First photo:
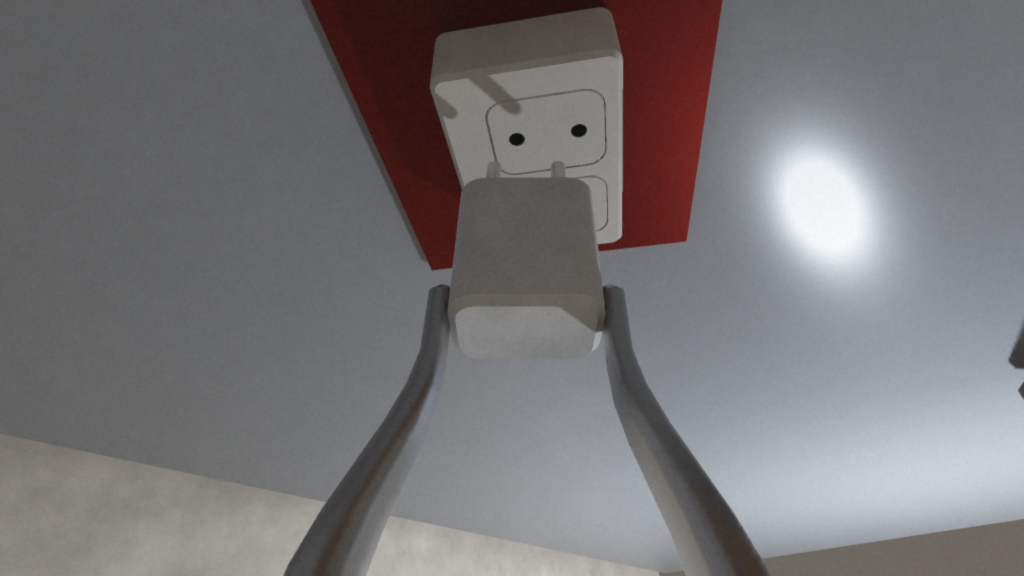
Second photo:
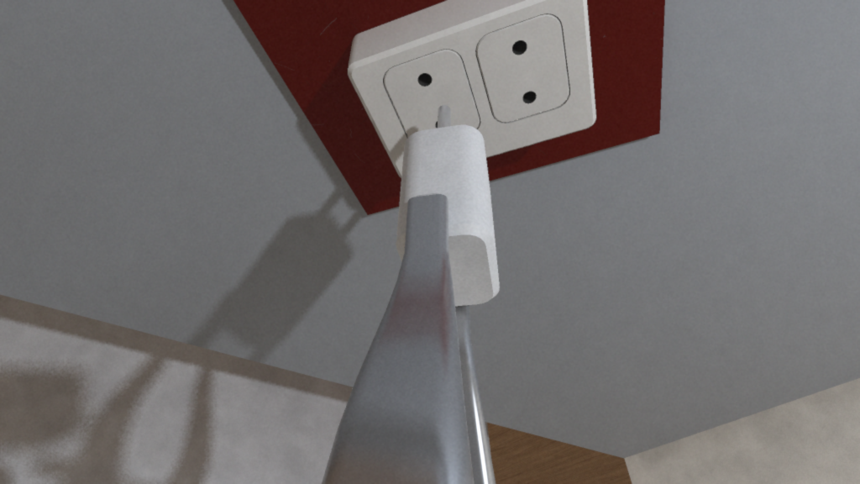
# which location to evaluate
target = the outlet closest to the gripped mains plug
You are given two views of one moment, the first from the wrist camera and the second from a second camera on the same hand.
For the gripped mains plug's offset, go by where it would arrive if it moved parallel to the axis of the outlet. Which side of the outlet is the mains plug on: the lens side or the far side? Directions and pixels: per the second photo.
the far side
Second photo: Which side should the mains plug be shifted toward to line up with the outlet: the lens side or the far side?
the lens side
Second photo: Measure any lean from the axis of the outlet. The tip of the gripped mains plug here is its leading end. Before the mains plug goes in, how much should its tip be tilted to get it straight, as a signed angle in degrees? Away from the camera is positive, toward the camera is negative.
+2°
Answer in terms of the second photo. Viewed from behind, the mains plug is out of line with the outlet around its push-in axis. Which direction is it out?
Clockwise
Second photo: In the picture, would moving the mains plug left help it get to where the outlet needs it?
Yes
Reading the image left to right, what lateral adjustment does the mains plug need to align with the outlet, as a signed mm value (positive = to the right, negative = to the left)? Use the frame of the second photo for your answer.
-4 mm
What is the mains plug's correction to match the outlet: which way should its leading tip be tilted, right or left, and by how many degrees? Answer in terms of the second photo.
Left, 3 degrees
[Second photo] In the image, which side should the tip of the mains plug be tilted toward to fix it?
Left
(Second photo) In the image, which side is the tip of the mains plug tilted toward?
Right
